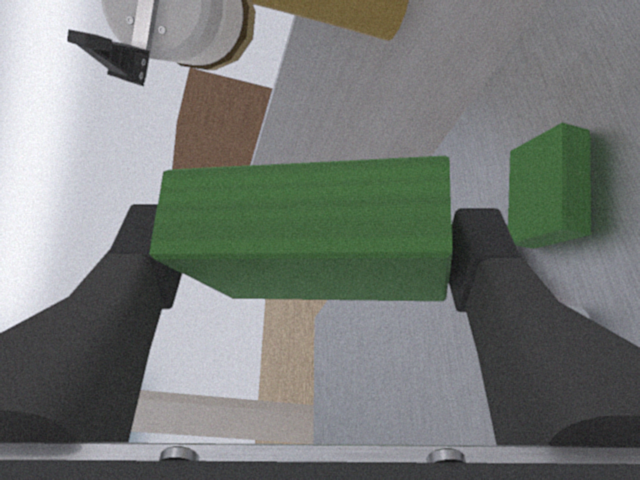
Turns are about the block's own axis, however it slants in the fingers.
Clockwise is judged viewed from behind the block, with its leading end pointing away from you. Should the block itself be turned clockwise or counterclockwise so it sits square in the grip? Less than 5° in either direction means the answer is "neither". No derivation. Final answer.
Clockwise
